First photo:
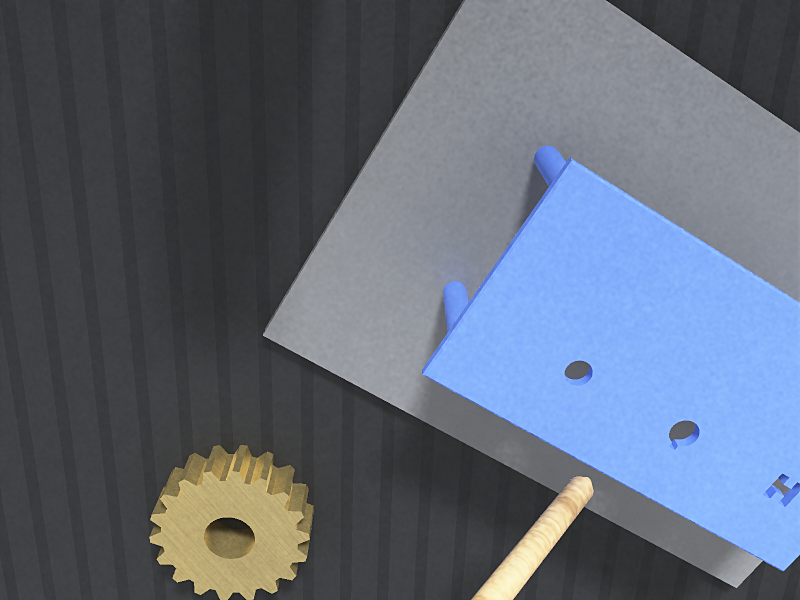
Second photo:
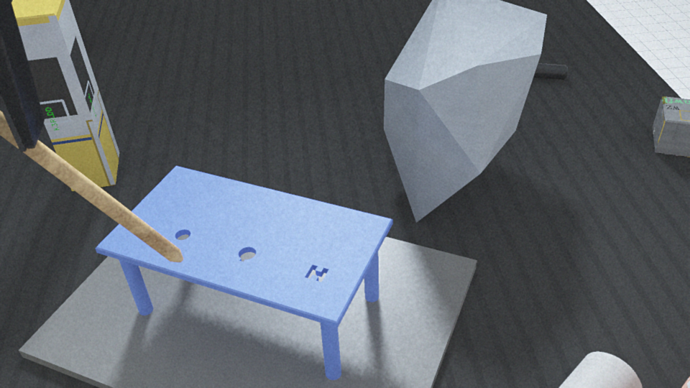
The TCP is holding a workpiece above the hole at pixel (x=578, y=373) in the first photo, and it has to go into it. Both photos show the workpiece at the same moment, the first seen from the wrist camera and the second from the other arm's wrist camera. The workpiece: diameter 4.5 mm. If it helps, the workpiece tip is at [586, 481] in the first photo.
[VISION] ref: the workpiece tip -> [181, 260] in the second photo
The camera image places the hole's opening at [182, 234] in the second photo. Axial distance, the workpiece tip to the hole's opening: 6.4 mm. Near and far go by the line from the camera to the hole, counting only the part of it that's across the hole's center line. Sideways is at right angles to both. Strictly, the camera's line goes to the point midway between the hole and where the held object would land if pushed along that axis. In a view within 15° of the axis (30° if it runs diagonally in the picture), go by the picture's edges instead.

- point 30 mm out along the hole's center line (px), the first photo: [619, 472]
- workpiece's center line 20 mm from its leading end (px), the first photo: [539, 540]
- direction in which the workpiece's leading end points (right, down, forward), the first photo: [0.54, -0.29, 0.79]
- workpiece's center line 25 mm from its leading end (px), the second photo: [114, 209]
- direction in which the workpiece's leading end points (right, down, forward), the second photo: [0.57, 0.60, 0.56]
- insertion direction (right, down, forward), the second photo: [0.04, 0.76, 0.65]
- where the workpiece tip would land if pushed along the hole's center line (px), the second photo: [185, 275]
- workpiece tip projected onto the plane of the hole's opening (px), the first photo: [579, 460]

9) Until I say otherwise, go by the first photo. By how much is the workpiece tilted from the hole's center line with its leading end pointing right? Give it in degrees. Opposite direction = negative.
29

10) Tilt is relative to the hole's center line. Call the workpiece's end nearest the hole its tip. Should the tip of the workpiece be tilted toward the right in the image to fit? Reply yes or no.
no

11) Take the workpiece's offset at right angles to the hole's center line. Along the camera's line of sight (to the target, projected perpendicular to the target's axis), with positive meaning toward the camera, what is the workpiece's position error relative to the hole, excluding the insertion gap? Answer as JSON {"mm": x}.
{"mm": -17}

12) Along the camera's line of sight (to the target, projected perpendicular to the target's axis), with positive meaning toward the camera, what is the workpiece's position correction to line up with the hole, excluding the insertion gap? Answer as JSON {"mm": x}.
{"mm": 17}

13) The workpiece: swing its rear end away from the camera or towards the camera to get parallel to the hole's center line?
away

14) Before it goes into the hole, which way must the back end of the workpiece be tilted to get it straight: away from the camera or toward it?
The back end must be tilted 16° away from the camera.

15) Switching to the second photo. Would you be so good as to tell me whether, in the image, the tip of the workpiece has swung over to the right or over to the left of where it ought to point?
It has swung 31° over to the right.

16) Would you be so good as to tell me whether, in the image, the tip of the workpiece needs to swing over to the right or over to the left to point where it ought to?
It needs to swing 31° over to the left.
